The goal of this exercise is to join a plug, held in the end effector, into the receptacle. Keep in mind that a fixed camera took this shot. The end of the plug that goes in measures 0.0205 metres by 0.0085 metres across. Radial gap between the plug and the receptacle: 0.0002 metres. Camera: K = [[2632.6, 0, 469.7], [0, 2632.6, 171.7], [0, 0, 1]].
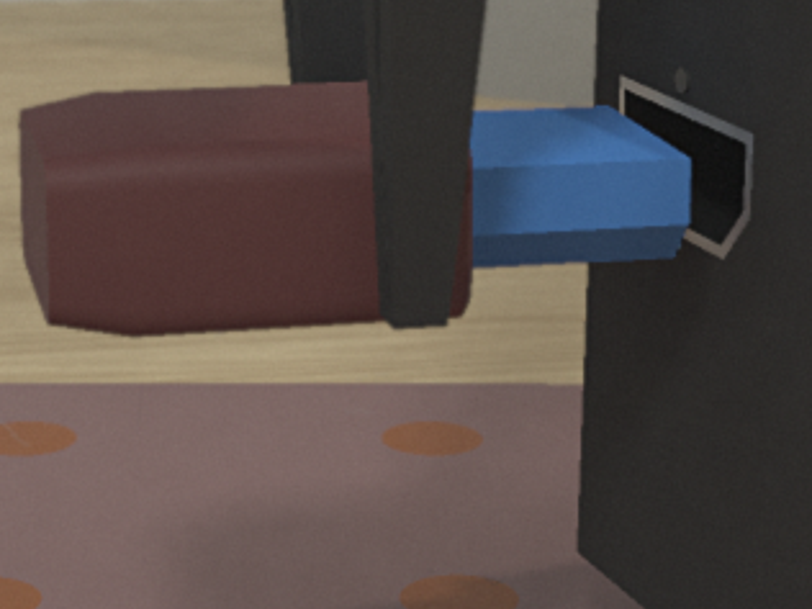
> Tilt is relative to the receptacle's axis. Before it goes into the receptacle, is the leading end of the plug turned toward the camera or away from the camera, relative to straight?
toward
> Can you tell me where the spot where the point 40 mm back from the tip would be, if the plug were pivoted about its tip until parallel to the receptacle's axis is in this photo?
x=160, y=222
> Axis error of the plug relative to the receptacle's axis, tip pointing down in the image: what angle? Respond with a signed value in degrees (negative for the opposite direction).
2
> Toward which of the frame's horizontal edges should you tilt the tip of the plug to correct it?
Toward the top edge
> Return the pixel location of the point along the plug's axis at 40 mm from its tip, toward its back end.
x=143, y=207
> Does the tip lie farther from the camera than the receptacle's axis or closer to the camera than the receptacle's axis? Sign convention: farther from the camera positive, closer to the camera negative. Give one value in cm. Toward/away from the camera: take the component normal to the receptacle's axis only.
-0.2
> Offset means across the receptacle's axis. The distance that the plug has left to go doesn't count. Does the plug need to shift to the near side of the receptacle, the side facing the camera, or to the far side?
far
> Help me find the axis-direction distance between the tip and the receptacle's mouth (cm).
0.4 cm
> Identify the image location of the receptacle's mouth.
x=681, y=169
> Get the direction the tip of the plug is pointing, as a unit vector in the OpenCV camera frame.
[0.97, -0.05, 0.25]
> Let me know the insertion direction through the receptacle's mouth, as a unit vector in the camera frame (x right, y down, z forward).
[0.92, -0.07, 0.39]
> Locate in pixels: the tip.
x=648, y=183
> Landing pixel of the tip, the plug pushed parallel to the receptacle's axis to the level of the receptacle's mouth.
x=692, y=179
